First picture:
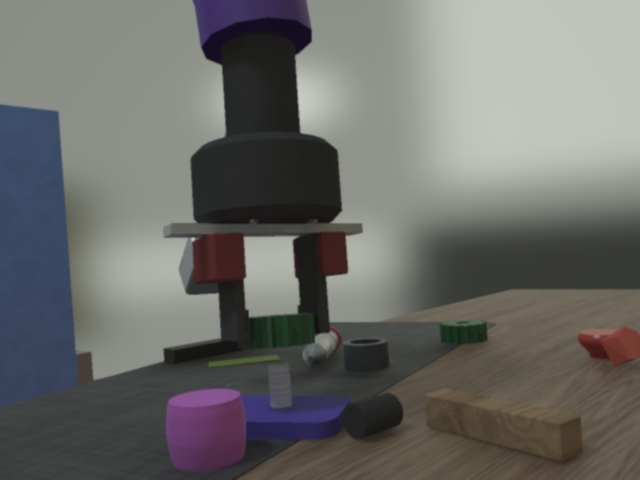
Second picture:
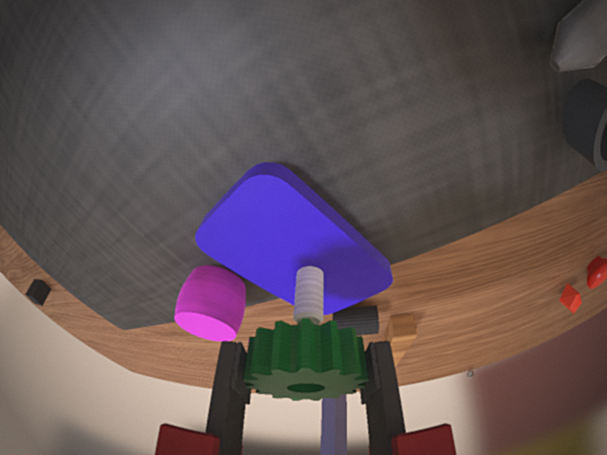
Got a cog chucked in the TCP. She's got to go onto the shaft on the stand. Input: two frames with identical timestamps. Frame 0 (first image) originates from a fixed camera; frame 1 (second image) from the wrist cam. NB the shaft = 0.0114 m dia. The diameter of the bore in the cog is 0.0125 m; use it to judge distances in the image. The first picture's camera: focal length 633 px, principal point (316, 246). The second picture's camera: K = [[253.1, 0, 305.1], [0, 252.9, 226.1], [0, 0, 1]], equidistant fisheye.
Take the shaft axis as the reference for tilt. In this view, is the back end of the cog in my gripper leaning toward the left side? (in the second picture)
No
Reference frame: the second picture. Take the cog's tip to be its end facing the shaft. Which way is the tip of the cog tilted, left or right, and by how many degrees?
Left, 2 degrees
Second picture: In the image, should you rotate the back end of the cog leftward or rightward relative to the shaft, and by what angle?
Leftward, 2°
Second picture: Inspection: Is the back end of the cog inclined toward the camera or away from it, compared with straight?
The back end is inclined 4° toward the camera.
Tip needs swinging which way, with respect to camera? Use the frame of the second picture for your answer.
Toward the camera.
